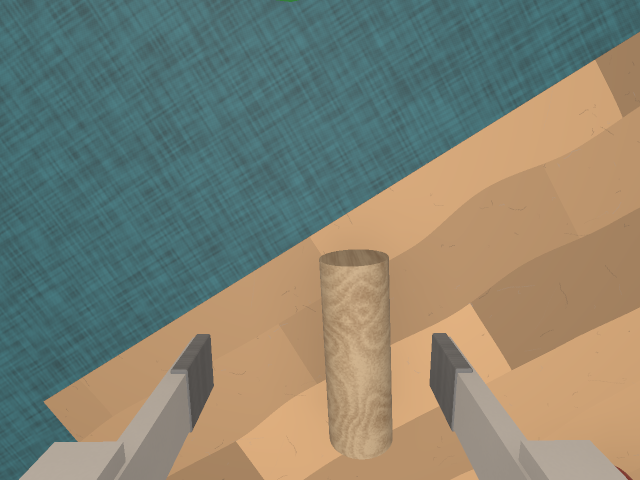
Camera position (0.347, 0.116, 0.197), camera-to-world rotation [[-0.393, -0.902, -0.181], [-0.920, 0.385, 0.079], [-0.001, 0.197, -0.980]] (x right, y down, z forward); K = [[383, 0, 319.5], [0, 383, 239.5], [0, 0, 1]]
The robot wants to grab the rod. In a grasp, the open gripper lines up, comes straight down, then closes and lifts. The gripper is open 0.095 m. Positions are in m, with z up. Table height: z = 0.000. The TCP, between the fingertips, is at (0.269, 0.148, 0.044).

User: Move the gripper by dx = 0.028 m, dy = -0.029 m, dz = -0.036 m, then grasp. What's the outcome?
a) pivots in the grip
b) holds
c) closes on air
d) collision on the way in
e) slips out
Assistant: b

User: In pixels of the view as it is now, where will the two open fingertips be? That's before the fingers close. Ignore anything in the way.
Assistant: (258, 257) and (444, 256)

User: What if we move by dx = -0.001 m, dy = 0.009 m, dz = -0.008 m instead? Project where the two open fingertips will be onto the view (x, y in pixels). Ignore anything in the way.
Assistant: (199, 360) and (406, 359)

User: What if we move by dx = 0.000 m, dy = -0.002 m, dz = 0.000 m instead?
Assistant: (215, 359) and (433, 358)

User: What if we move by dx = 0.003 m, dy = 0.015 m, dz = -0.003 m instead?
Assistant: (182, 363) and (395, 362)

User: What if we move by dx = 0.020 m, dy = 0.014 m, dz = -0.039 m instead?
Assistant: (191, 300) and (371, 299)

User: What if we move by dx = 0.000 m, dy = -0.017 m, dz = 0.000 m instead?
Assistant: (248, 346) and (468, 345)

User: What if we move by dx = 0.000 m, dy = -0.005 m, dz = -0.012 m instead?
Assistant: (229, 344) and (433, 343)

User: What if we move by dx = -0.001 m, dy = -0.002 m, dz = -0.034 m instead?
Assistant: (235, 327) and (417, 326)
